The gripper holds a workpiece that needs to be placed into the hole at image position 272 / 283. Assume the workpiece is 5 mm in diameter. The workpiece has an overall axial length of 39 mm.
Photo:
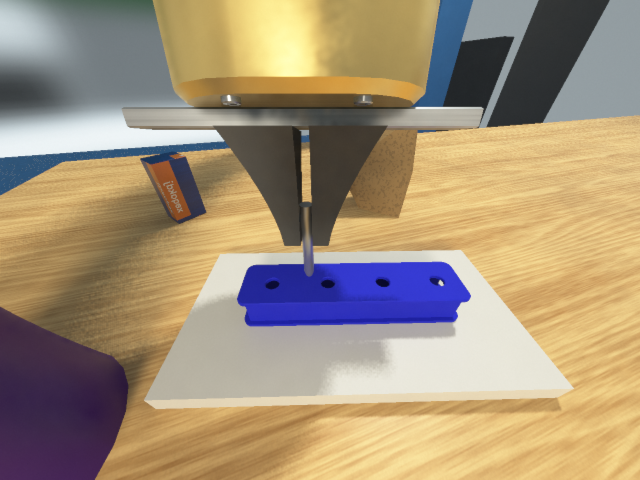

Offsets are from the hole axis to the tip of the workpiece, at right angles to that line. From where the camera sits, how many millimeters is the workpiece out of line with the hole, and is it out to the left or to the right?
18.6 mm, to the right
